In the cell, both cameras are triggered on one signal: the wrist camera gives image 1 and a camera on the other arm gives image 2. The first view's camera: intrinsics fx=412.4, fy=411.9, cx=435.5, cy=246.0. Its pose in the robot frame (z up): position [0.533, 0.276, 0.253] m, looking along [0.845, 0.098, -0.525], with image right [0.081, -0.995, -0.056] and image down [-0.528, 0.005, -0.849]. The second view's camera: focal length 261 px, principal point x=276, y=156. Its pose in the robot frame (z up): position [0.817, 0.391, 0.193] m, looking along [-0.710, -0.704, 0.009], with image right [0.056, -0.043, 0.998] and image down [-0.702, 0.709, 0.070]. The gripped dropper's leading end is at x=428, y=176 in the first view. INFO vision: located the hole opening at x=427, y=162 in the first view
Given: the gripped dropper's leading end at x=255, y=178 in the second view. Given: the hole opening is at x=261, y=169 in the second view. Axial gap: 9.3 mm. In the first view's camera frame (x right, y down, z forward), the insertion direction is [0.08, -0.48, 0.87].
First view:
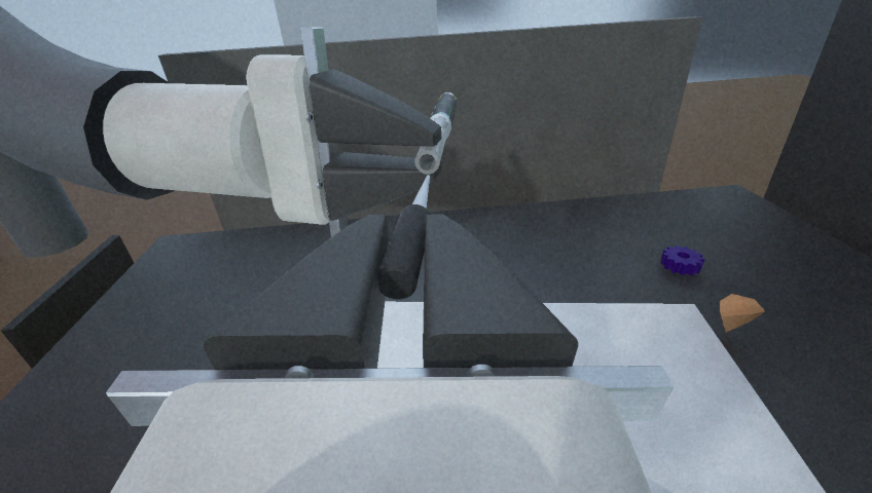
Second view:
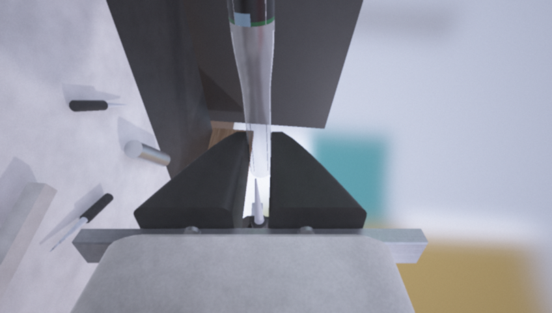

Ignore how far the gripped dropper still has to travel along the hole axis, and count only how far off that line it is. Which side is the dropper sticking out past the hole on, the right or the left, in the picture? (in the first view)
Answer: right
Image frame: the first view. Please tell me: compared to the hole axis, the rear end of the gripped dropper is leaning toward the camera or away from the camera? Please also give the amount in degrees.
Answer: 0°
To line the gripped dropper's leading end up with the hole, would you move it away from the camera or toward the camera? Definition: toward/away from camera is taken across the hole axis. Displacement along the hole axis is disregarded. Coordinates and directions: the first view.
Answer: Toward
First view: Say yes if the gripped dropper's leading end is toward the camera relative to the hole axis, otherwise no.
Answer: No
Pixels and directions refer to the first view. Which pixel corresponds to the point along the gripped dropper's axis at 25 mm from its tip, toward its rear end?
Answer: x=421, y=197
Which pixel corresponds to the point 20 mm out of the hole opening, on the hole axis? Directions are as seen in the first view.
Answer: x=422, y=176
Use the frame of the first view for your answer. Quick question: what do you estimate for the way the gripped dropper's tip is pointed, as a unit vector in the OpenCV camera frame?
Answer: [0.08, -0.48, 0.87]
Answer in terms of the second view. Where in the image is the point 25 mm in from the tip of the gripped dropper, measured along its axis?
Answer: x=257, y=204
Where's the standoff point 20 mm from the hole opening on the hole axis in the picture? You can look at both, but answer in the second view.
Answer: x=262, y=192
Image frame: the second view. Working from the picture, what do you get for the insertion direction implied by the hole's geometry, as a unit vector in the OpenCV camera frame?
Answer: [0.00, -0.70, -0.71]
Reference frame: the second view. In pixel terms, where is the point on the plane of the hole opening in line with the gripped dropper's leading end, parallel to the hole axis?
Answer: x=254, y=167
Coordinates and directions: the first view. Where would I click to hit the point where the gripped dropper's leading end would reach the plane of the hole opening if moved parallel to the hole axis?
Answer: x=430, y=169
